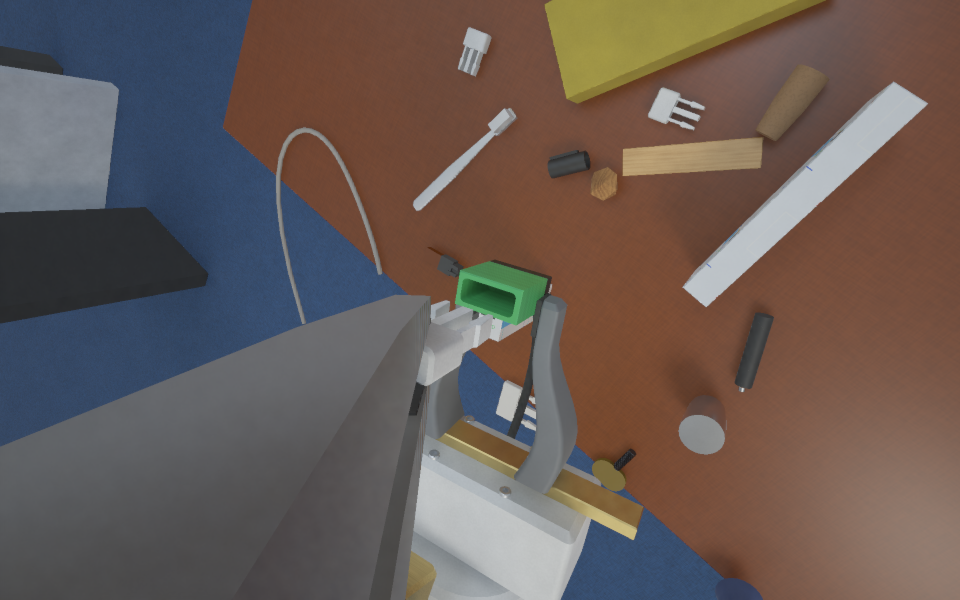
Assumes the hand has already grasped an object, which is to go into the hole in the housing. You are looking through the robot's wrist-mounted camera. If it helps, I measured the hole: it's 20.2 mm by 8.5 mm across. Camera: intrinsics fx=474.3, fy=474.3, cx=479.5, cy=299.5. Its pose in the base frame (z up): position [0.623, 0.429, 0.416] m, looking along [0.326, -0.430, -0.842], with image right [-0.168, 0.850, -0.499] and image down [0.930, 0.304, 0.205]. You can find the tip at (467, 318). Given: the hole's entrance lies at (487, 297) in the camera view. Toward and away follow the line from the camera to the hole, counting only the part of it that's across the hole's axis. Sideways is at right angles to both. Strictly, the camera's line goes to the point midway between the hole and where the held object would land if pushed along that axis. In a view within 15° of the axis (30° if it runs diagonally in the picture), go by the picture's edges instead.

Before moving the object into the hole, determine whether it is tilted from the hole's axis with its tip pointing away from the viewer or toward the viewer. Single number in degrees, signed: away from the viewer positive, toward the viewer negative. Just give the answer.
0.0
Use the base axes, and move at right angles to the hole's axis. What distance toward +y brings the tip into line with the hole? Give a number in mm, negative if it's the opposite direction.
-2.0
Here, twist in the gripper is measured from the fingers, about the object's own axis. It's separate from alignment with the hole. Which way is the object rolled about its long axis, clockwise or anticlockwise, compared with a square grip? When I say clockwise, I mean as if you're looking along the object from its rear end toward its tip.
clockwise
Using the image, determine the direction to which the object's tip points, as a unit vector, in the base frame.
[0.00, -0.02, -1.00]
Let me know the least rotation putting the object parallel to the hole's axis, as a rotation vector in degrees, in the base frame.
[0, 0, 0]
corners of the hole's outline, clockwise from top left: (463, 277), (516, 294), (511, 318), (459, 300)
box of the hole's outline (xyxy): [459, 277, 516, 318]
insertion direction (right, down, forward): [0.48, -0.21, 0.85]
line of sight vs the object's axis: 34.1 degrees
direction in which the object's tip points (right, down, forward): [0.48, -0.21, 0.85]
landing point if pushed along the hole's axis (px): (491, 307)
